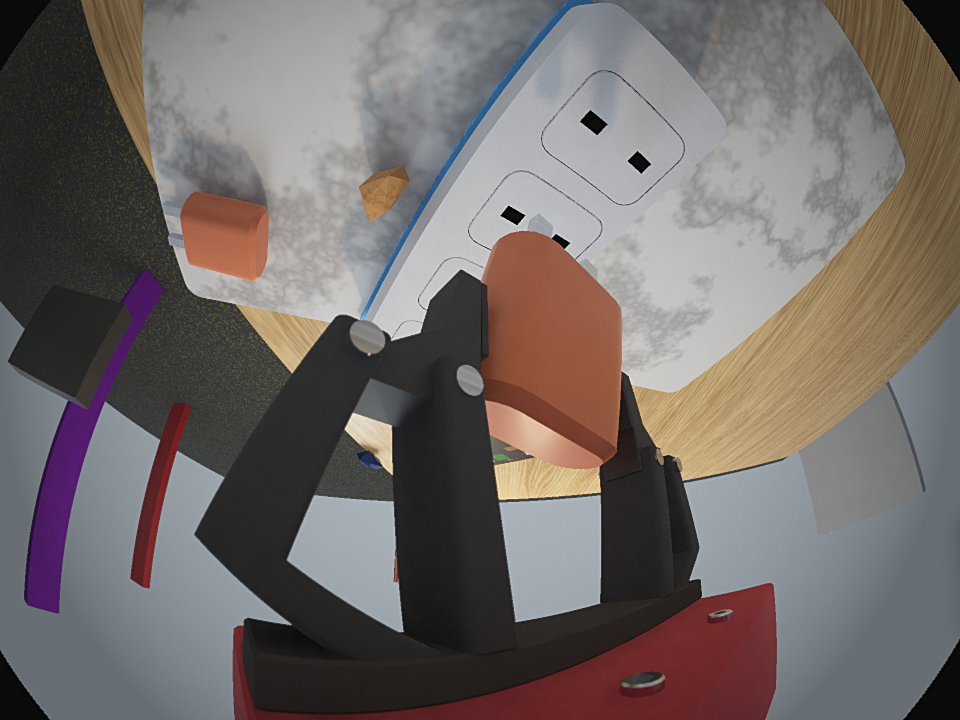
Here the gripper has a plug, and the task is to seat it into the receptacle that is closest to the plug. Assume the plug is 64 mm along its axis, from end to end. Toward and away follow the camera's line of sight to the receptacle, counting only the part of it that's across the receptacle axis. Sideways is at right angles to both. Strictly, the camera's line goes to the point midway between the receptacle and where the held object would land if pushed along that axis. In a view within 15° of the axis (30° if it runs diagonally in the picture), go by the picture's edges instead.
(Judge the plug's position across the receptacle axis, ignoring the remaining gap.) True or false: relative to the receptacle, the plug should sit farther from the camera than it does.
True

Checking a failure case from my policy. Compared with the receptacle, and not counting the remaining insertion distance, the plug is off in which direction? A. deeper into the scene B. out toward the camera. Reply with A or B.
B

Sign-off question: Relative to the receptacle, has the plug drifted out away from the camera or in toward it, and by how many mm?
In toward the camera, 5.7 mm

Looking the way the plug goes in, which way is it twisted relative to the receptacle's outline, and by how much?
Clockwise, 7°

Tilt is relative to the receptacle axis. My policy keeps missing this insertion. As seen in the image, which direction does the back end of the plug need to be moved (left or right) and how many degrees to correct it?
Right, 14 degrees

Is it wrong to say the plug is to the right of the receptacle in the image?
No

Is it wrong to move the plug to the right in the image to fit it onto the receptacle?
Yes
